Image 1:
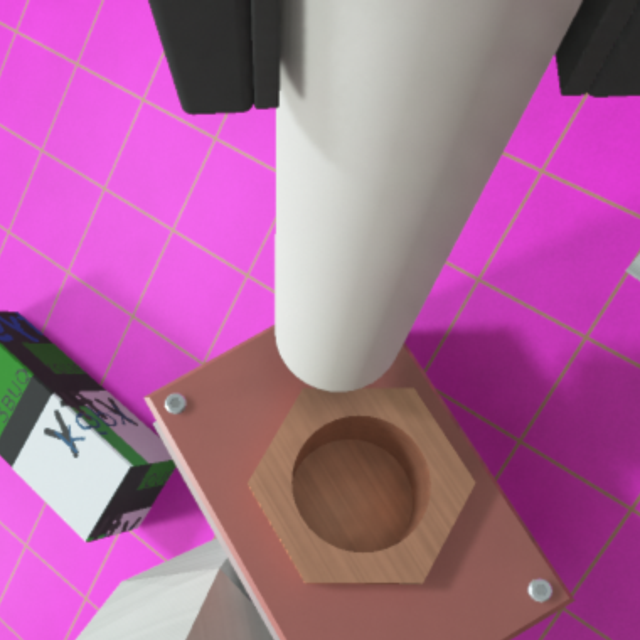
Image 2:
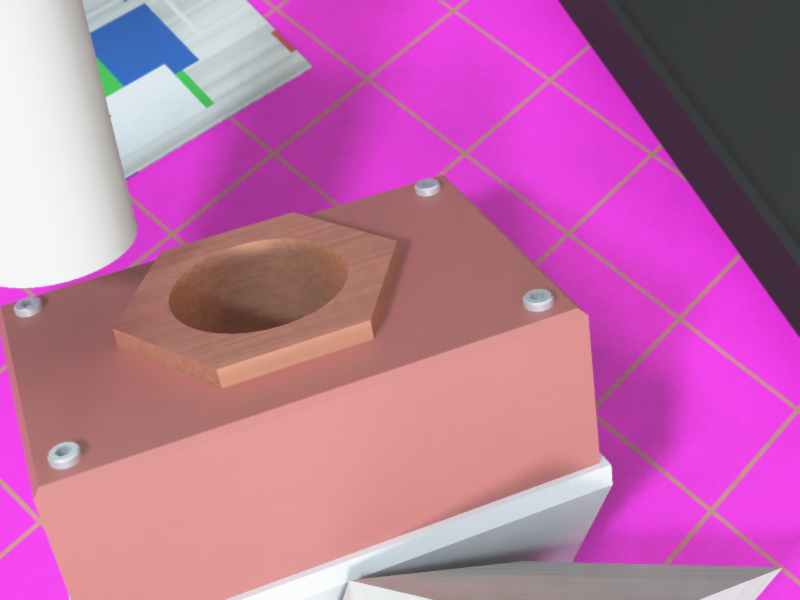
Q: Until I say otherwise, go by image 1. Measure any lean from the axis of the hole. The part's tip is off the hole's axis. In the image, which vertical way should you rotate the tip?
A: Down
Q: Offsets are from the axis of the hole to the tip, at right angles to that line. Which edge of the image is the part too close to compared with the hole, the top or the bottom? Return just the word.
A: top
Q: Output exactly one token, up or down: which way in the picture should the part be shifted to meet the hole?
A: down
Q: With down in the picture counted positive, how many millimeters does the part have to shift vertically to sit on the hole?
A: 30 mm
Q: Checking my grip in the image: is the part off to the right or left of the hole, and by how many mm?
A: Left, 5 mm
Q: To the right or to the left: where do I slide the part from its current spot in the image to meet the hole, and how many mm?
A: To the right, 5 mm
